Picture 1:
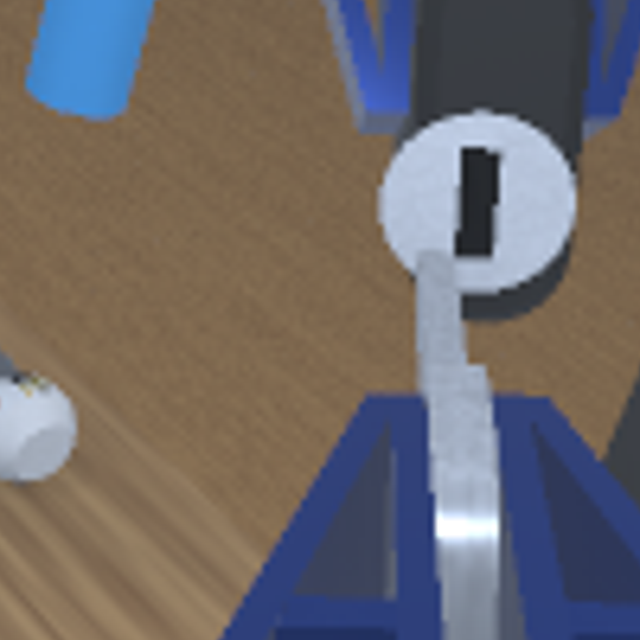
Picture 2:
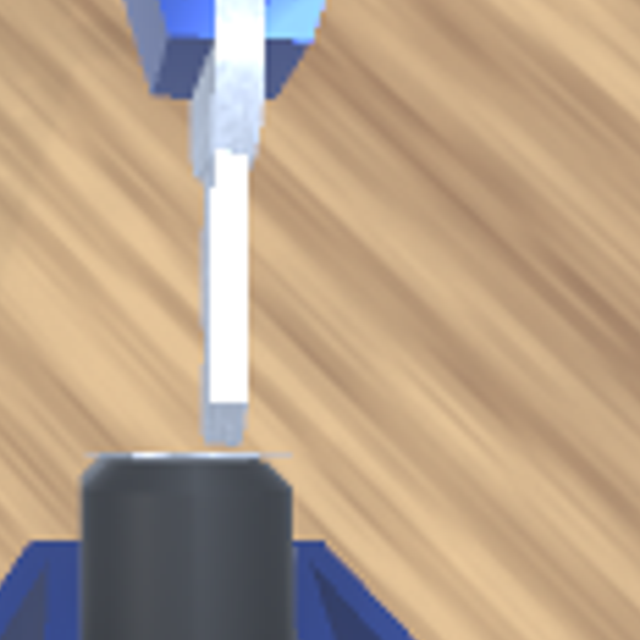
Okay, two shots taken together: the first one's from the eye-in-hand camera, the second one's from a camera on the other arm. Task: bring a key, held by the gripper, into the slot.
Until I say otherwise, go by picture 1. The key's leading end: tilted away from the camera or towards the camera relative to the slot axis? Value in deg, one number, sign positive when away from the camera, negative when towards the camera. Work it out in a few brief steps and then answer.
Leading end at (432, 283)
30 mm back along its center line: (452, 531)
If it were straight, that would be at (464, 513)
The difference has a component of 15.4 px away from the camera
At about 14.47 px/mm, that's 15.4 / 14.47 = 1.1 mm
Its tail end leans asin(1.1 / 30) = 2° that way, so its leading end points towards the camera
Answer: -2
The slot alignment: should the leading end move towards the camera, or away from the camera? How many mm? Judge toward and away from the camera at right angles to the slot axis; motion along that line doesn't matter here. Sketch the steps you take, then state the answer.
Picture 1: leading end at (432, 283), slot at (477, 204)
Picture 2: leading end at (222, 444), slot at (188, 454)
Let g be the gap along the axis, d the offset away from picture 1's camera, and s the offset to the right in picture 1
s ≈ -4.4 mm
In picture 1 it looks 5.2 mm out along the axis: 0.41 g + 0.91 d + 0.04 s = 5.2
In picture 2 it looks 0.7 mm out along the axis: 1.0 g + 0.02 d - 0.01 s = 0.7
Solving: g = 0.5 mm, d = 5.7 mm
Answer: Towards, 5.7 mm
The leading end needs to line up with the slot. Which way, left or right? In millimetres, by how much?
Right, 4.4 mm
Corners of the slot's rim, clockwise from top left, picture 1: (461, 147), (501, 149), (493, 259), (454, 258)
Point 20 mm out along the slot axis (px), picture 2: (186, 175)
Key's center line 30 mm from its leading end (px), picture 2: (224, 60)
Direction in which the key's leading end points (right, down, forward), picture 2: [-0.02, 0.99, -0.13]
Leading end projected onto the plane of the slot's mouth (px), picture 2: (222, 452)
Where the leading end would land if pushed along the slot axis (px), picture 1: (432, 280)
